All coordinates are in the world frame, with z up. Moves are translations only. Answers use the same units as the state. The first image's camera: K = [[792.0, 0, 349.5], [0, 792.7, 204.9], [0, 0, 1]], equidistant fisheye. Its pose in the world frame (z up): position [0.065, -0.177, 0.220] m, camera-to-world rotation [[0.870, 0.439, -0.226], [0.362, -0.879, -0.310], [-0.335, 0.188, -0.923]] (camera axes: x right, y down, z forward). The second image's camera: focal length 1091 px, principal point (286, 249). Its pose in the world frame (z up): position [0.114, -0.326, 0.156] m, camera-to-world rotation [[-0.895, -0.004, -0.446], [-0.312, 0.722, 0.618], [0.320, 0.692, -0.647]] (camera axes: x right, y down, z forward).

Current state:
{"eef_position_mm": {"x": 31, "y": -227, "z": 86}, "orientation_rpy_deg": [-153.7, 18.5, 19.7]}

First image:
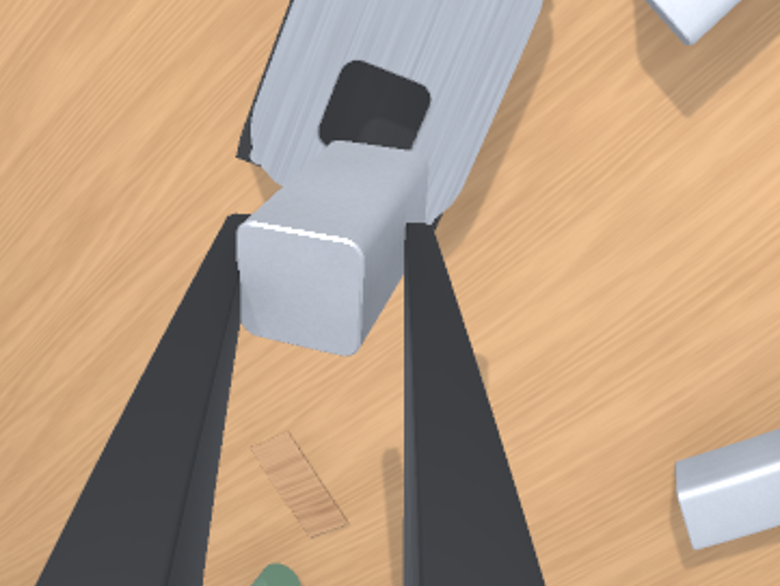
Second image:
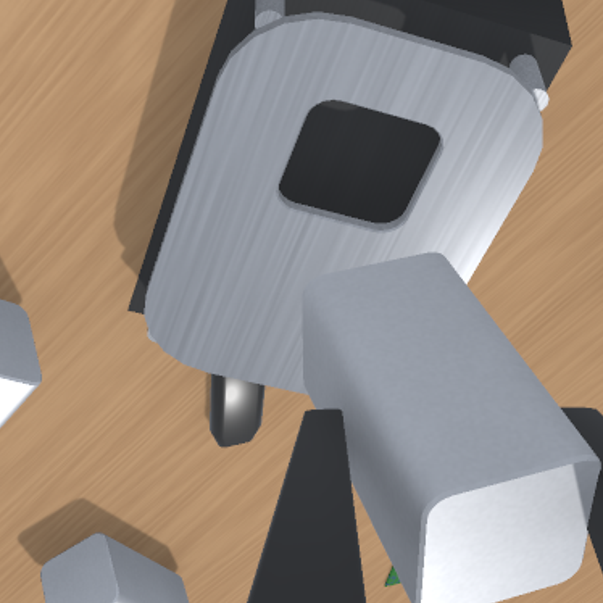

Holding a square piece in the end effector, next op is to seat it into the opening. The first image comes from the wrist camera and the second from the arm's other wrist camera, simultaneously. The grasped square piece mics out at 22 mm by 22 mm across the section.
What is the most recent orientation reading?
[-153.7, 18.5, 19.7]
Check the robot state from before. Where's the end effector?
{"x": 31, "y": -227, "z": 86}
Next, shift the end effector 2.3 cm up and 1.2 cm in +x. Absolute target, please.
{"x": 43, "y": -227, "z": 109}
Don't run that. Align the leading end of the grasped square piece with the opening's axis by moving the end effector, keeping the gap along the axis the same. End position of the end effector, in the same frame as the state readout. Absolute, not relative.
{"x": 29, "y": -221, "z": 87}
